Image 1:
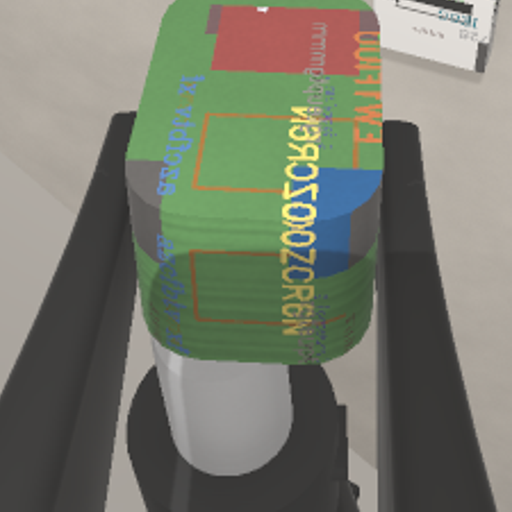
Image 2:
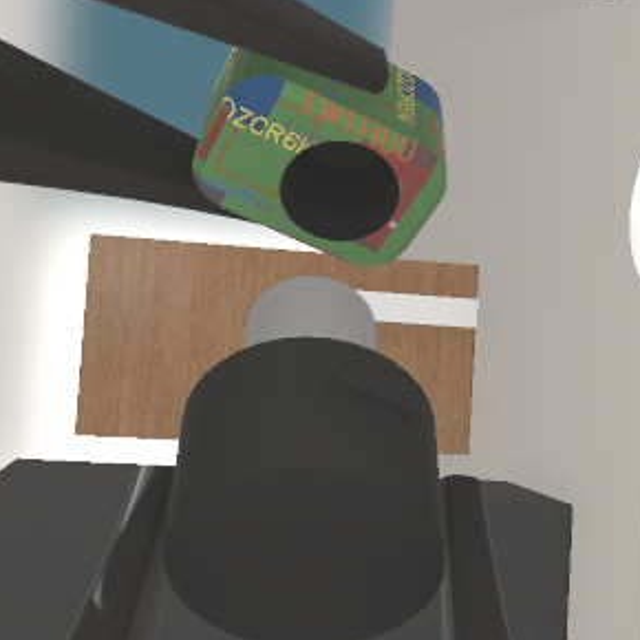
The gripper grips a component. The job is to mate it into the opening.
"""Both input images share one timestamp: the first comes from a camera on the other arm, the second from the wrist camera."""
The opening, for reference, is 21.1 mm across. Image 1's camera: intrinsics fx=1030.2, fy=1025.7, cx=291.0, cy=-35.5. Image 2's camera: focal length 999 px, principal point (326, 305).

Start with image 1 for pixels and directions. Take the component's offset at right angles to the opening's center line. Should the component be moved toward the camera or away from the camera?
toward the camera
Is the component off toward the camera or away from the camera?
away from the camera
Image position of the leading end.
(216, 325)
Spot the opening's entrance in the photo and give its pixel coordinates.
(267, 211)
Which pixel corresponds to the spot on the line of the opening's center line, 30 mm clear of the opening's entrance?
(269, 344)
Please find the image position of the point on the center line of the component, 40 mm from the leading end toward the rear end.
(240, 465)
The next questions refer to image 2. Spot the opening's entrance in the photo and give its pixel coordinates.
(339, 192)
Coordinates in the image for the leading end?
(311, 325)
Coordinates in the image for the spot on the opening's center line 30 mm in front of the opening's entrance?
(331, 302)
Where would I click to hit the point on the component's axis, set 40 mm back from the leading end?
(306, 518)
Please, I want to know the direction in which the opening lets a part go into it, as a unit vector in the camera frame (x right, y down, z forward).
[0.05, -0.64, 0.76]
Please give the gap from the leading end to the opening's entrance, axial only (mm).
26.8 mm
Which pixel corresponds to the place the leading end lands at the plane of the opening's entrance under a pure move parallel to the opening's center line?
(320, 227)
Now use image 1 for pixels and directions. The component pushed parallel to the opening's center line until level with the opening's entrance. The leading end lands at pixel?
(209, 205)
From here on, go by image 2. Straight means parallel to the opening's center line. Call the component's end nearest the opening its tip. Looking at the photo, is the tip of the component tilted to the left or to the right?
To the left.
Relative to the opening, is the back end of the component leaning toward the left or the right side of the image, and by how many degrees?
Toward the right side, 2.3 degrees
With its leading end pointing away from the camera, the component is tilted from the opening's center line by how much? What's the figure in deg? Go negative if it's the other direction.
3.1
